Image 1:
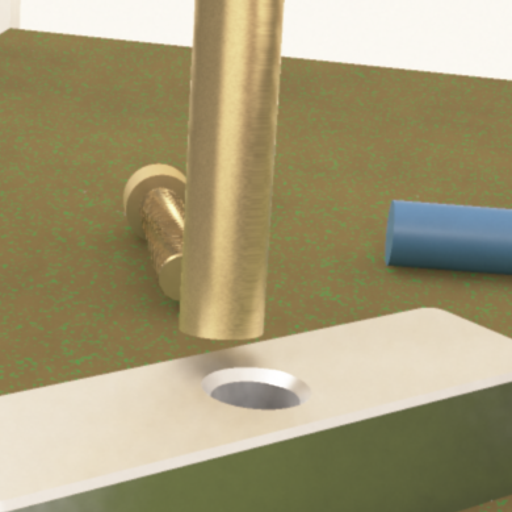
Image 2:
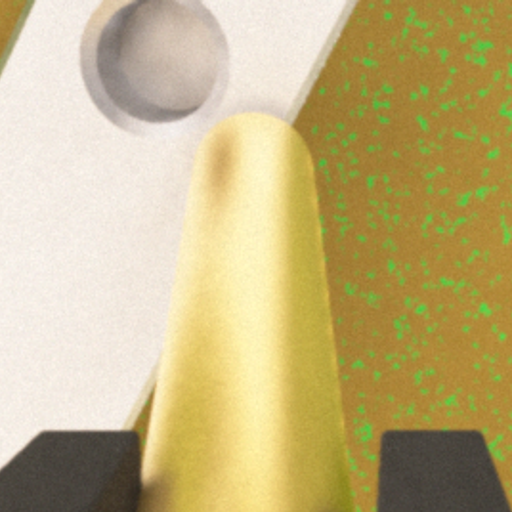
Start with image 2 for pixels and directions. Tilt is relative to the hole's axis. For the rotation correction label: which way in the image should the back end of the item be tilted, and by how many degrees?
Left, 4°

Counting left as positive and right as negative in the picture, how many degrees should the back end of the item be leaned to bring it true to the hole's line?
4°

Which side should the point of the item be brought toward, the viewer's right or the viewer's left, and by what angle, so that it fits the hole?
The viewer's right, 4°

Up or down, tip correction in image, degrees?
Down 7°

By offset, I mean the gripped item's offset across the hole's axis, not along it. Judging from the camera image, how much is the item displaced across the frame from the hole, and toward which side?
12.0 mm toward the right

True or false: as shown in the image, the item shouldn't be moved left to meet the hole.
False

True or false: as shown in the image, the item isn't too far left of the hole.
True

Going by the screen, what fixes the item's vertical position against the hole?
Bring it higher
